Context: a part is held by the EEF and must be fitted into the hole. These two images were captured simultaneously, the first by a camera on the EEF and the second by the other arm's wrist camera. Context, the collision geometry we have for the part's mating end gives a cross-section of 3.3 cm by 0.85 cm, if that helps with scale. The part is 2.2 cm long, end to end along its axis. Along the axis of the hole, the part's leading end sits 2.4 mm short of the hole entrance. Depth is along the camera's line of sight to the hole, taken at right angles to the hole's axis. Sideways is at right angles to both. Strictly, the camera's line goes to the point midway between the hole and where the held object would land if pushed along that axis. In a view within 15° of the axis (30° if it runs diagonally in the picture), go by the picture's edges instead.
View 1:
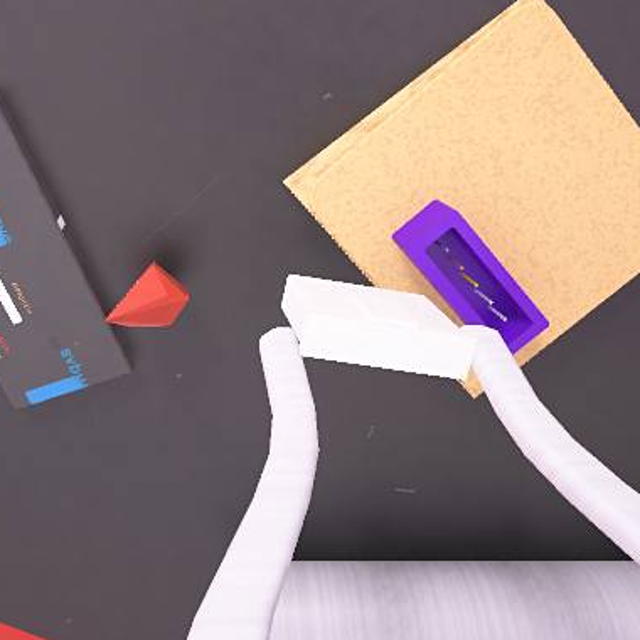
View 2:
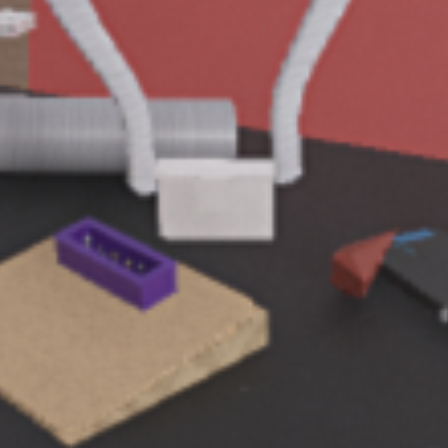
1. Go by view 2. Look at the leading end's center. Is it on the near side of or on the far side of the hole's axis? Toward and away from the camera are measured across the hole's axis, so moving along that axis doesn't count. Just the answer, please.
Far side
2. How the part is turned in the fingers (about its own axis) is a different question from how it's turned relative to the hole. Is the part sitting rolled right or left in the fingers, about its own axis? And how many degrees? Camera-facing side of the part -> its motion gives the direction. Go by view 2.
10 degrees left
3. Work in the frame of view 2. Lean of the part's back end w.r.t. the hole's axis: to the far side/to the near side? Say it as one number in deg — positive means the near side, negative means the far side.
0
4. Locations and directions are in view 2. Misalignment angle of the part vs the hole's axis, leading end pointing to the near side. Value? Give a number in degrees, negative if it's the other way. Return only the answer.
0
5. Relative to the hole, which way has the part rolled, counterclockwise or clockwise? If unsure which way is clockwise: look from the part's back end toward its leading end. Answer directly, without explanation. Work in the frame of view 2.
Counterclockwise
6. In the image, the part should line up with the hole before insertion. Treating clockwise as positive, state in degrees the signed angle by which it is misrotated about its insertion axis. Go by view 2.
-38°
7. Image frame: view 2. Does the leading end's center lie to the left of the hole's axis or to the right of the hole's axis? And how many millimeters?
31.0 mm right
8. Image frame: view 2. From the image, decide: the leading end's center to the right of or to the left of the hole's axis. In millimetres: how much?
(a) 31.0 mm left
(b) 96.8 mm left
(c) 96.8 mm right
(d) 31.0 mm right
d
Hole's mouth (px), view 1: (479, 287)
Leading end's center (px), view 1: (353, 301)
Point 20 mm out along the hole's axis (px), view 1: (530, 326)
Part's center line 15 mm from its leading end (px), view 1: (376, 331)
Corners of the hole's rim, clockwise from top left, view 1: (423, 250), (453, 225), (534, 324), (505, 347)
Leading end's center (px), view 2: (217, 231)
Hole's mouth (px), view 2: (113, 249)
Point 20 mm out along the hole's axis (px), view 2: (107, 190)
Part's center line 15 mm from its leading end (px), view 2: (215, 187)
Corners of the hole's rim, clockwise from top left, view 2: (65, 235), (87, 224), (163, 263), (141, 276)
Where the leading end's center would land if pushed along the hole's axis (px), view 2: (217, 238)
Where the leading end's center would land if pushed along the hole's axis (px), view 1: (349, 297)
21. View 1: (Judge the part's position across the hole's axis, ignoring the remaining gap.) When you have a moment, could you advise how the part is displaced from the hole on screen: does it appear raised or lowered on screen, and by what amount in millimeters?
Lowered, 22.6 mm
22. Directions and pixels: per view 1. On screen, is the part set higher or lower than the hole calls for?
lower
